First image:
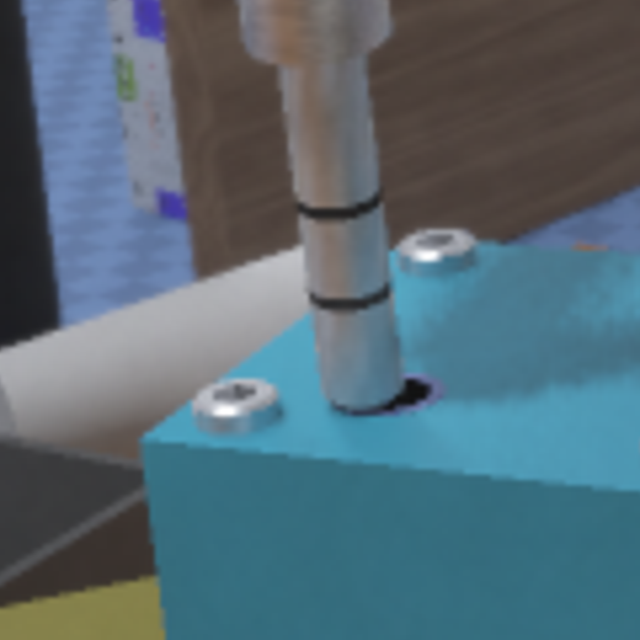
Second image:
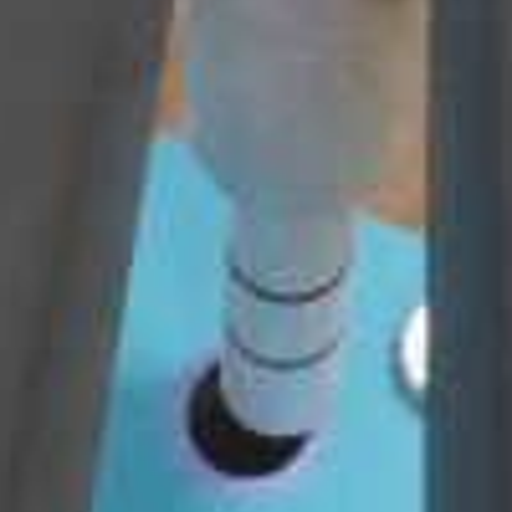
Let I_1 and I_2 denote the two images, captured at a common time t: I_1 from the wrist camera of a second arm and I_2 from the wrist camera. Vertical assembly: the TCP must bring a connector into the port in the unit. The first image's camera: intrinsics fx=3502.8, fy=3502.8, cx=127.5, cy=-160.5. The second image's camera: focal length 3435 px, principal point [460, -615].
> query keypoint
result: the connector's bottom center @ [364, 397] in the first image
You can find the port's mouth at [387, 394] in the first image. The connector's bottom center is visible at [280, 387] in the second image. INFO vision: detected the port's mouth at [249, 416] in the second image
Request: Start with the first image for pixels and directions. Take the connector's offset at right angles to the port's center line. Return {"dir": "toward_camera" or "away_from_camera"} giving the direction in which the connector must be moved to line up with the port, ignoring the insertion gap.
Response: {"dir": "away_from_camera"}

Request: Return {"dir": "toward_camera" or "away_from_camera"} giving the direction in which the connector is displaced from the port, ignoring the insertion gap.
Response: {"dir": "toward_camera"}

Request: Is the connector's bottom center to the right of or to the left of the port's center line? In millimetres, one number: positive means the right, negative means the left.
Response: -1.8

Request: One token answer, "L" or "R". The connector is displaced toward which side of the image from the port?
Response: L

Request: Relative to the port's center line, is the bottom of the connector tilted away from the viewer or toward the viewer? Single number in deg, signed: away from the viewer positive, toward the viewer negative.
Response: 8
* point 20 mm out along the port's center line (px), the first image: [359, 144]
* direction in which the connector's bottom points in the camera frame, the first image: [0.14, 0.93, 0.33]
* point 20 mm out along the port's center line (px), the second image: [259, 297]
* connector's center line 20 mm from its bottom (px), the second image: [291, 211]
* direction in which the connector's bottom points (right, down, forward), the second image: [-0.07, 0.65, 0.76]
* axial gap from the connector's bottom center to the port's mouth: 0.5 mm
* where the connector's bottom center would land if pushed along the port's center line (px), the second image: [279, 389]
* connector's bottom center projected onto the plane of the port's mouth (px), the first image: [364, 402]
